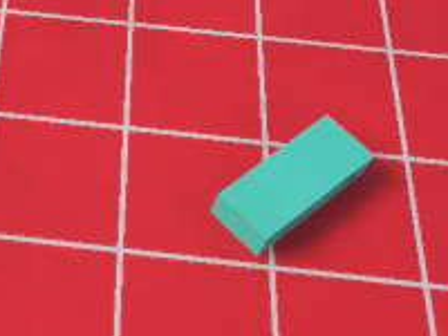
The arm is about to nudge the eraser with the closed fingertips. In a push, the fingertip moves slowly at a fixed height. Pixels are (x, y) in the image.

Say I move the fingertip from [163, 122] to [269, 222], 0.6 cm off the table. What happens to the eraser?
It slides, and turns counterclockwise by about 45° (seen from above).
